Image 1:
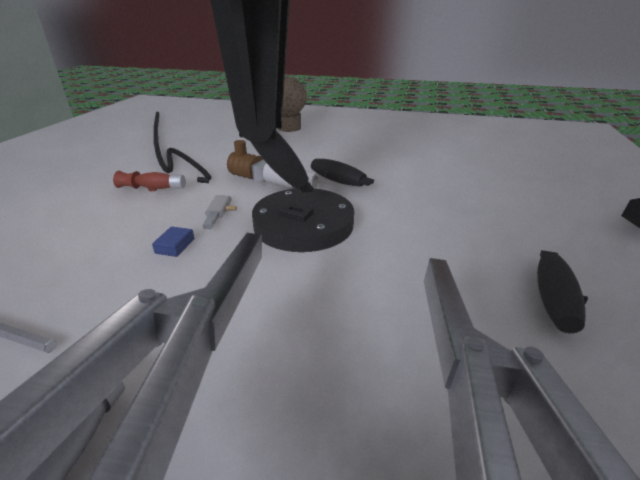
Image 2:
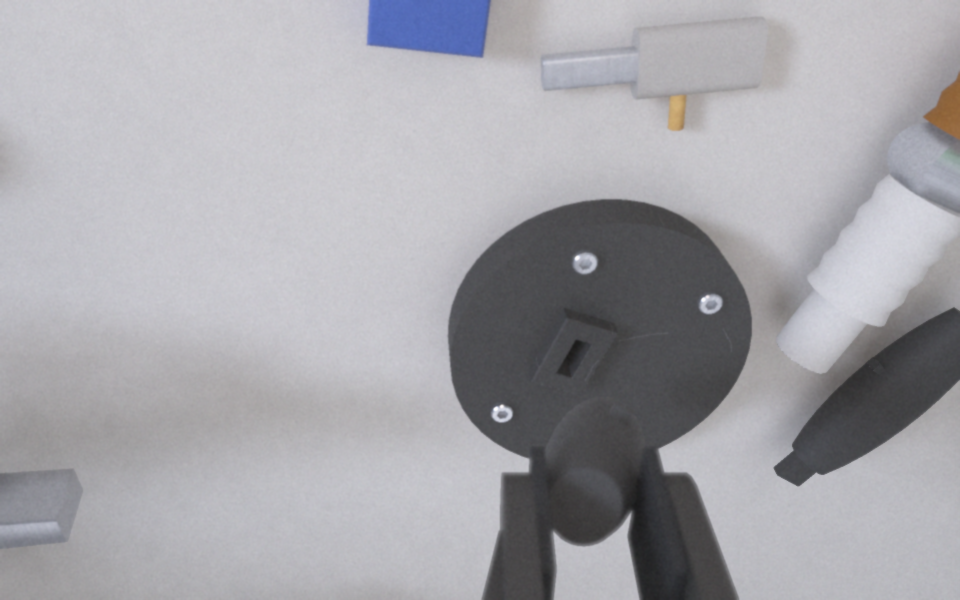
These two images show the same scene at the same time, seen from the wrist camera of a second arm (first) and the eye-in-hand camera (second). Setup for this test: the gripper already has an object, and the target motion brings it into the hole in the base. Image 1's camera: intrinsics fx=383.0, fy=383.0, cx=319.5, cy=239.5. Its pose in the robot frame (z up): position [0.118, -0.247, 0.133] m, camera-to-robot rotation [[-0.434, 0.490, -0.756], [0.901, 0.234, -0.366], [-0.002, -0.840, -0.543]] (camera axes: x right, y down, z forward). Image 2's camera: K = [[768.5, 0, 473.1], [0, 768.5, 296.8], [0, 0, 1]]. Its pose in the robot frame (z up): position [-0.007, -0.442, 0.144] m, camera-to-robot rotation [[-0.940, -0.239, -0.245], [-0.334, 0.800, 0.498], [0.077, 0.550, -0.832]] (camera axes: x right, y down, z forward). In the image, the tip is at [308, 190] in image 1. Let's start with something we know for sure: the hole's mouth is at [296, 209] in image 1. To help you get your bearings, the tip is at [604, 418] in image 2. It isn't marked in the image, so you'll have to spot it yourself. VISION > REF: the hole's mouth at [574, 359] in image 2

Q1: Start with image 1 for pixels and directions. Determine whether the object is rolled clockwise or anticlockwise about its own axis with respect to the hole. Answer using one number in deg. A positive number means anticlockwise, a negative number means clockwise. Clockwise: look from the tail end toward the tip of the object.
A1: -2

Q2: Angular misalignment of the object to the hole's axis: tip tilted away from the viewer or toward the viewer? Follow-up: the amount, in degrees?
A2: away, 13 degrees

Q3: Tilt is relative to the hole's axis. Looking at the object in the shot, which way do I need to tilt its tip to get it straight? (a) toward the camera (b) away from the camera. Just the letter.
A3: a

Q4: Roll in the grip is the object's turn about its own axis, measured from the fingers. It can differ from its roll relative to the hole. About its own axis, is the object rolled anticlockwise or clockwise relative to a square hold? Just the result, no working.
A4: clockwise

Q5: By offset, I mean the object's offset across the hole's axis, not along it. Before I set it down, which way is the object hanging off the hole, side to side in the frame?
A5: Right

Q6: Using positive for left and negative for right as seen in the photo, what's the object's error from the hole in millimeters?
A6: -8.0 mm

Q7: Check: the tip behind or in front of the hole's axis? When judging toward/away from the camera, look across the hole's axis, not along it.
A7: behind

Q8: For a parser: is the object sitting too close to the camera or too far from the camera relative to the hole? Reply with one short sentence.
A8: It is too far from the camera.

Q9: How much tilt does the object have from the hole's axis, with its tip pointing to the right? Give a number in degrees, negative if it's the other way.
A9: 32

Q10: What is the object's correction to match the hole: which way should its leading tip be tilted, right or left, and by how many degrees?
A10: Left, 32 degrees
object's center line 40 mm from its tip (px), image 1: [270, 145]
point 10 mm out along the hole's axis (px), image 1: [295, 195]
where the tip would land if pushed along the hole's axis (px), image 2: [593, 383]
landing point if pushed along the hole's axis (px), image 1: [308, 206]

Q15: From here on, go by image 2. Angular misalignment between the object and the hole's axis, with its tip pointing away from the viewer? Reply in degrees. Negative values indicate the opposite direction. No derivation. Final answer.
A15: 34
